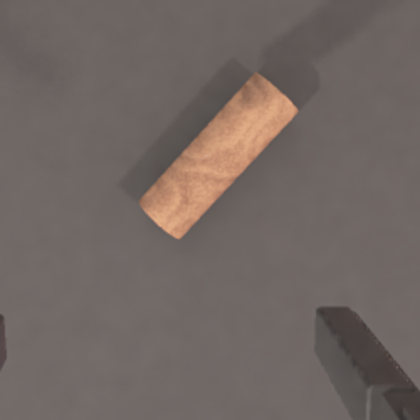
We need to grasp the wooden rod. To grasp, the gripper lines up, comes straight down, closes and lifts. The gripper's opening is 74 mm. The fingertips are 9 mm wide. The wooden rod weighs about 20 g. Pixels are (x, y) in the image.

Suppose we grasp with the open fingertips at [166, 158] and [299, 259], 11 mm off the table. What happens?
It's held firmly, and lifts cleanly.
